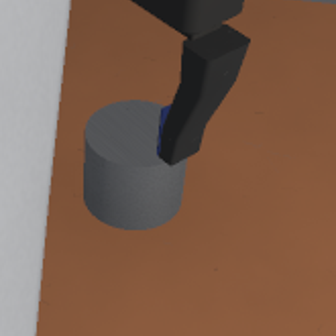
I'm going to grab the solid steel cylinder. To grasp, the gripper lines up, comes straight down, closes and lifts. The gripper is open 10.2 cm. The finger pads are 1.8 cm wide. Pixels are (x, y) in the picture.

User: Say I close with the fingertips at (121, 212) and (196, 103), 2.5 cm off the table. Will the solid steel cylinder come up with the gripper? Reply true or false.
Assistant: true
